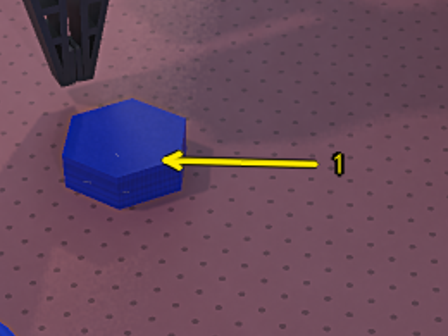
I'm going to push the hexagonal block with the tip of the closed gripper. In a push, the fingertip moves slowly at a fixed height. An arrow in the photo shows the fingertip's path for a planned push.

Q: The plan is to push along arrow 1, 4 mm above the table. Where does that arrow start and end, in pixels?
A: From [315, 164] to [165, 160]

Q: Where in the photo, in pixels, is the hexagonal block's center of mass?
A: [125, 152]

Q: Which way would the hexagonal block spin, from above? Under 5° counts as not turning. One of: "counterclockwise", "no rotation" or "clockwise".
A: no rotation
